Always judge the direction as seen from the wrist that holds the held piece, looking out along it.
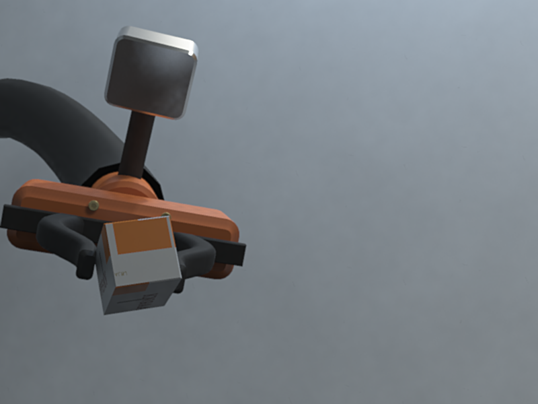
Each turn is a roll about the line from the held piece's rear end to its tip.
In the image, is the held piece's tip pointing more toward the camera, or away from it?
toward
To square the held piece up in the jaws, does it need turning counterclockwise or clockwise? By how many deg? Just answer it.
counterclockwise, 18°
